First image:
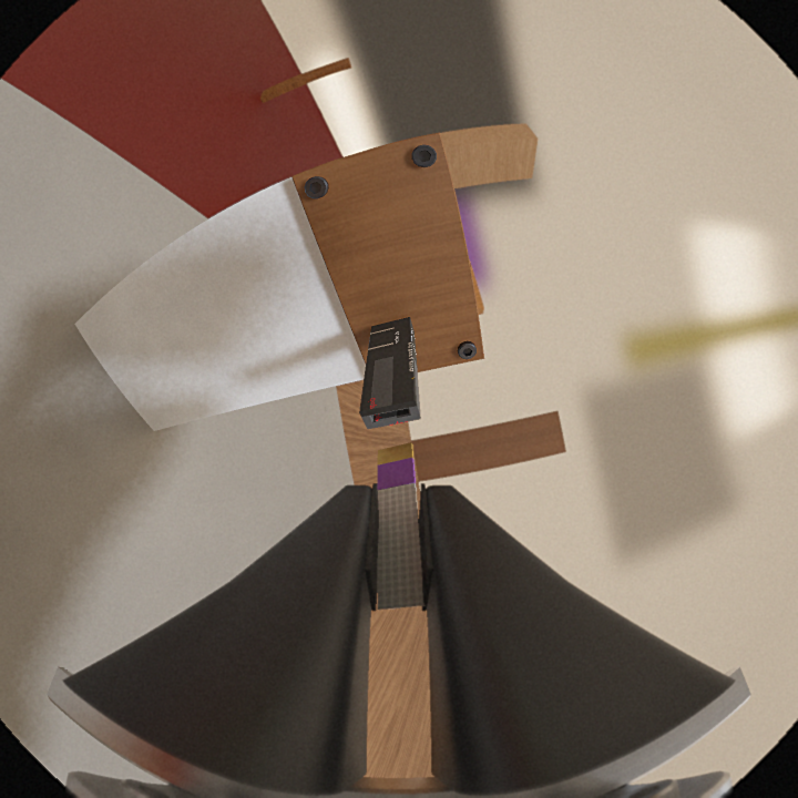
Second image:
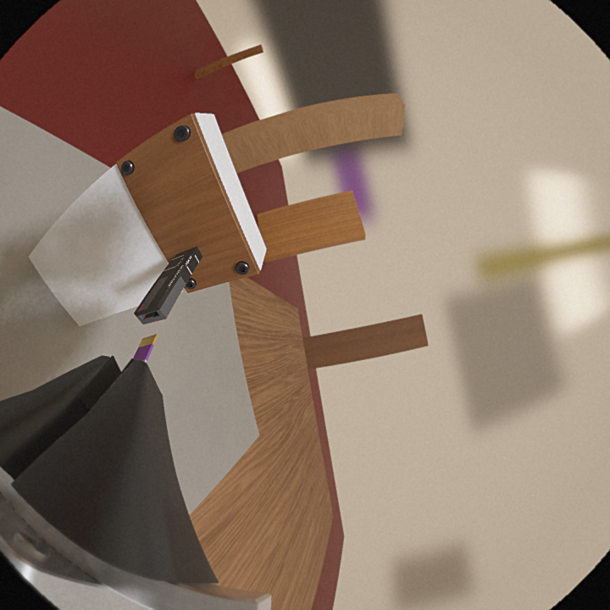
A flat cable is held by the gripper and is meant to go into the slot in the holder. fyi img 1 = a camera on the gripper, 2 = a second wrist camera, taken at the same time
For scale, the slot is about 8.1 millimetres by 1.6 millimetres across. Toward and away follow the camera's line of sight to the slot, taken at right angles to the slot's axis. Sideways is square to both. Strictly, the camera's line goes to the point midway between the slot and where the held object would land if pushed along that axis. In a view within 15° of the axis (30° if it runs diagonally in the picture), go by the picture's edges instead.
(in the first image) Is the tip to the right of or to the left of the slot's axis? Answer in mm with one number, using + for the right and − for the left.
1

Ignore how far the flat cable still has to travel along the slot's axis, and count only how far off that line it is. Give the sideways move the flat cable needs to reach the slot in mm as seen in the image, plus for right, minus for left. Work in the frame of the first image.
-1 mm

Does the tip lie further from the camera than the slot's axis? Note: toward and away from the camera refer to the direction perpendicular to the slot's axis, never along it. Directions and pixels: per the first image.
Yes

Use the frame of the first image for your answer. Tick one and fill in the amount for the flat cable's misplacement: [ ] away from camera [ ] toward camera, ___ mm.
Away from camera, 4 mm

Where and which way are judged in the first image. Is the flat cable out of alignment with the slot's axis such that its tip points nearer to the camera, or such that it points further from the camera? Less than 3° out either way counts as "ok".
ok

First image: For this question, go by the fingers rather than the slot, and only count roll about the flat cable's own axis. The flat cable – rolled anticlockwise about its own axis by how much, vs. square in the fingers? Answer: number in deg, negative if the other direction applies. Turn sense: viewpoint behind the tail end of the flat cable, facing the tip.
18

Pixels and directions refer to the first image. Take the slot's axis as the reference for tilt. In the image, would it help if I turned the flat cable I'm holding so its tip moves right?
Yes

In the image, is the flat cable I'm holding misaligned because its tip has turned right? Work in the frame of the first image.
No
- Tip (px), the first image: (395, 447)
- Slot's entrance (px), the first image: (390, 415)
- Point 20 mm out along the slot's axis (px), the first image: (388, 497)
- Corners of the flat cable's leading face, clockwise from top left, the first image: (377, 450), (411, 442), (412, 444), (379, 452)
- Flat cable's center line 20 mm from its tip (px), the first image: (398, 535)
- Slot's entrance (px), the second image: (149, 315)
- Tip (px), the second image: (150, 337)
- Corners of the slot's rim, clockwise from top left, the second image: (140, 316), (156, 311), (158, 315), (143, 319)
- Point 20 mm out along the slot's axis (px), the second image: (122, 365)
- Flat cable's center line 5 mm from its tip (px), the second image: (144, 348)
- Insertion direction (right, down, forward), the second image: [0.00, -0.66, 0.75]
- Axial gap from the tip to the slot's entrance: 5 mm
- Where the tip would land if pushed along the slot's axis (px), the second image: (156, 325)
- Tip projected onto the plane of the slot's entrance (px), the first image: (395, 429)

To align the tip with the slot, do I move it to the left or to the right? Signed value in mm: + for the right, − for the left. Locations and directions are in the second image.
-4

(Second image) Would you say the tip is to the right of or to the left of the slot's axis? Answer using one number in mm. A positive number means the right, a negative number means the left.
4

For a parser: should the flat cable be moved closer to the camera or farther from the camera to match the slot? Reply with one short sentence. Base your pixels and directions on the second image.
It should be moved closer to the camera.
